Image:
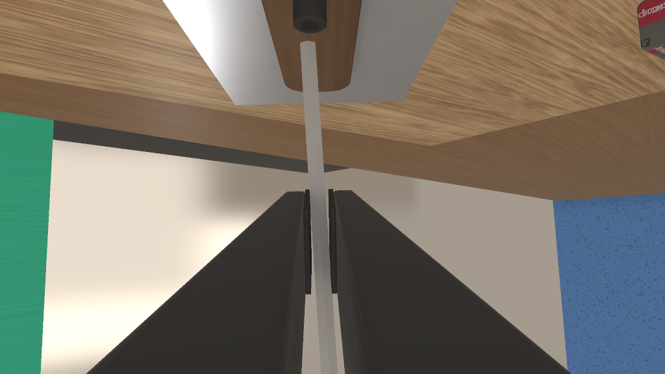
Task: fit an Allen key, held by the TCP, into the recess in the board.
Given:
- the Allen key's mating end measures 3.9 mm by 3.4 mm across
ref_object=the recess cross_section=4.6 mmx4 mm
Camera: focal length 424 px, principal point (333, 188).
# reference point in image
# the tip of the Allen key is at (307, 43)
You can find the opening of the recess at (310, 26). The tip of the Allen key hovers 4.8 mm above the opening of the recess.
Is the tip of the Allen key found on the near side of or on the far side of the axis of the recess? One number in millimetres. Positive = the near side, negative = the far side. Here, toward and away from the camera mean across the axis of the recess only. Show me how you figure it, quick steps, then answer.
Leading end at (307, 43), recess at (310, 26)
Gap along the axis ≈ 4.8 mm
Pushed straight in, it lands at (307, 23)
Its miss has a component of 2.4 px to the near side
Scale that way ≈ 2.19 px/mm
Offset = 2.4 / 2.19 = 1.1 mm
=> 1.1
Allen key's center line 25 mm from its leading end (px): (314, 152)
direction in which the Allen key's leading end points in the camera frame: [-0.07, -0.99, 0.12]
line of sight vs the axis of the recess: 62°
